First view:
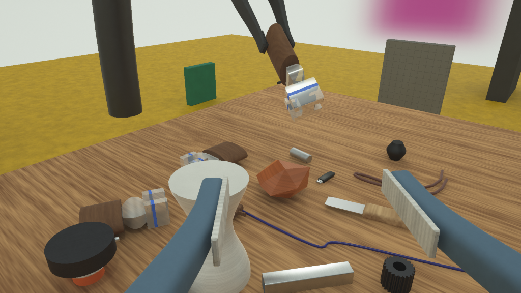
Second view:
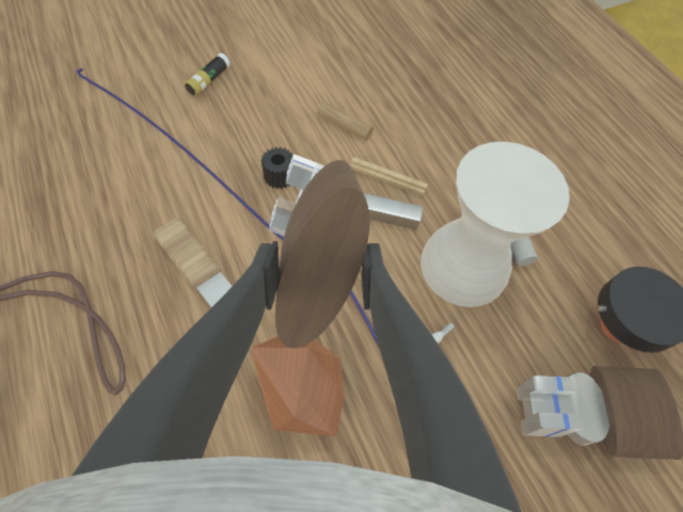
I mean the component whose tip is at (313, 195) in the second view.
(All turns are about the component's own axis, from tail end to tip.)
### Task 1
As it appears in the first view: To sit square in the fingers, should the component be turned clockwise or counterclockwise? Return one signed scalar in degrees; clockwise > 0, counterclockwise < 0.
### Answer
22.0
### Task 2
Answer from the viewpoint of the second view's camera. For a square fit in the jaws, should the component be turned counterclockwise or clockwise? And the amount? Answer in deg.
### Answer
counterclockwise, 22.0°
